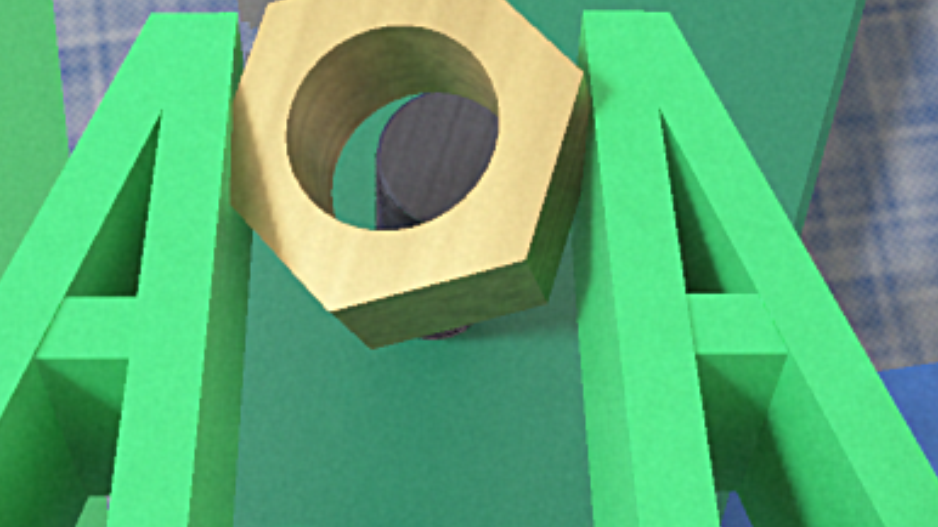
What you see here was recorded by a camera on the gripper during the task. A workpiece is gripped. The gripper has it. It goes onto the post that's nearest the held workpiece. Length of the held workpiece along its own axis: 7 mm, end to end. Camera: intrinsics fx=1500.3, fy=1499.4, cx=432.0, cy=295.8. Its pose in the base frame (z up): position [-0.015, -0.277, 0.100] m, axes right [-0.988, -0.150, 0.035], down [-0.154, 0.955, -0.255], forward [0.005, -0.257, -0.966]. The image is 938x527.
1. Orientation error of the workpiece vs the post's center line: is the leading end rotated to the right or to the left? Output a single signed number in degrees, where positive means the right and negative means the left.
13.2
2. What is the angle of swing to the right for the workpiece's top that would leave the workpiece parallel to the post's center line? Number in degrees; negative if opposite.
13.2
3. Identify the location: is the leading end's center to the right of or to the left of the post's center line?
Left
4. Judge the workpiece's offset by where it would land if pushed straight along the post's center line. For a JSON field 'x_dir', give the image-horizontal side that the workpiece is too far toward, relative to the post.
left
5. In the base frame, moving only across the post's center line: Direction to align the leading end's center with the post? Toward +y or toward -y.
-y
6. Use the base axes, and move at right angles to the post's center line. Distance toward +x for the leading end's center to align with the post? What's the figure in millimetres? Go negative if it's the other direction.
-0.6
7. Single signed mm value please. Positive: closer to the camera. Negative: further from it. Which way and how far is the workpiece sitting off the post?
6.8
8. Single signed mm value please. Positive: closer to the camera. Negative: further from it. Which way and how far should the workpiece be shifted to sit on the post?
-6.8
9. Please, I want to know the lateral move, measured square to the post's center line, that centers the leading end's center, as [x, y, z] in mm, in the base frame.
[-0.6, -6.8, 0.0]
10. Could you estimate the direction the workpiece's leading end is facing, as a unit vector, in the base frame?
[-0.23, -0.03, -0.97]
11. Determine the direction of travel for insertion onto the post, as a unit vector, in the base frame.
[0.00, 0.00, -1.00]
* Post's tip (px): (449, 155)
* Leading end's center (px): (427, 184)
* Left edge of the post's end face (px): (377, 147)
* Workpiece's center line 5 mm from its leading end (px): (401, 143)
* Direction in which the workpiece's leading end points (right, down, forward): [0.20, 0.25, 0.95]
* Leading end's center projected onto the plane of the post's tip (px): (418, 277)
